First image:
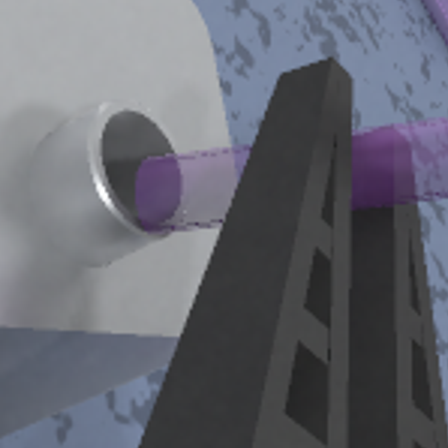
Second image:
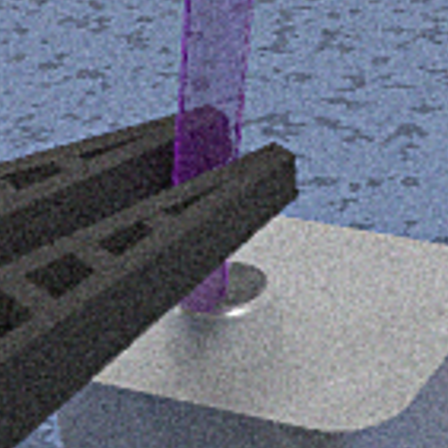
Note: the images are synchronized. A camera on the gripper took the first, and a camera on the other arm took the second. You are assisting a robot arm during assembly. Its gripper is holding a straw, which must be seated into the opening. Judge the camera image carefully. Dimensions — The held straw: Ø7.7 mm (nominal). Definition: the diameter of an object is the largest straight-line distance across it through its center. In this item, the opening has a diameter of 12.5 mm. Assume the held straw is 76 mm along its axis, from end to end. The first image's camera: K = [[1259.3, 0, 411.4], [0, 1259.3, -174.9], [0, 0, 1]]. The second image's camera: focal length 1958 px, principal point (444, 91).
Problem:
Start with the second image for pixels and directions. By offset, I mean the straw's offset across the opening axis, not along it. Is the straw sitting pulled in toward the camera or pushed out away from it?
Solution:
Pulled in toward the camera, 3 mm.

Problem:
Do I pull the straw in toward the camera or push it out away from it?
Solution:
Push it out away from the camera, 3 mm.

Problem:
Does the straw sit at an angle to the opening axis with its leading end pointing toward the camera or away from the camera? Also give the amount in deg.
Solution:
19 degrees away

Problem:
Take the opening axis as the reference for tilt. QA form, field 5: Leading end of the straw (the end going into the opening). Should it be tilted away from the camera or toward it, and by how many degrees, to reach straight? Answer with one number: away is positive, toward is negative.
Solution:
-19°

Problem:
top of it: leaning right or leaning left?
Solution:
right

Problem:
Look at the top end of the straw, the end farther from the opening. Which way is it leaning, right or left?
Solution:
Right

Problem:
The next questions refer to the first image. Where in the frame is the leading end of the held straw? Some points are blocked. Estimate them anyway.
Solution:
(152, 196)

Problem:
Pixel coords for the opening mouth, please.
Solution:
(142, 165)

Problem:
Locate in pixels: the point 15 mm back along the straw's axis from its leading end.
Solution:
(288, 178)

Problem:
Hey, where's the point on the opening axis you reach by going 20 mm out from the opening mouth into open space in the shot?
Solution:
(292, 90)

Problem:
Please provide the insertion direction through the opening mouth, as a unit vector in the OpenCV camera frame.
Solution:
[-0.82, 0.47, 0.32]

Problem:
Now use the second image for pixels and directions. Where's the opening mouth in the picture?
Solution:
(219, 284)

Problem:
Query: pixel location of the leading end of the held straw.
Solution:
(197, 288)

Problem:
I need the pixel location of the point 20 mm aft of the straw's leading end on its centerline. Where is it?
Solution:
(205, 178)

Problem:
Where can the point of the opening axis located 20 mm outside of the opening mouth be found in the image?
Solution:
(207, 147)

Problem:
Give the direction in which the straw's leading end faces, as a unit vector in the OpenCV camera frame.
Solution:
[-0.13, 0.74, 0.66]

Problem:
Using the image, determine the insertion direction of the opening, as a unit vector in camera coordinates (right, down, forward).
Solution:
[0.03, 0.91, 0.41]

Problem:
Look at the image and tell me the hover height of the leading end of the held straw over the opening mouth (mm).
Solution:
1

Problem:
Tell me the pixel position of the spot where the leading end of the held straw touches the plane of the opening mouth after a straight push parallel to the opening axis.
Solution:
(198, 297)

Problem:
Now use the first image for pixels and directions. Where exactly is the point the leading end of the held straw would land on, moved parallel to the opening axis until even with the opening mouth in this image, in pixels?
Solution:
(141, 201)

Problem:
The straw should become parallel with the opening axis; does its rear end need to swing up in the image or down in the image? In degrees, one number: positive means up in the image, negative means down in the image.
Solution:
17

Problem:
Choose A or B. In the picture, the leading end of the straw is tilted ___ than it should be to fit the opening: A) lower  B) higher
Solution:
B
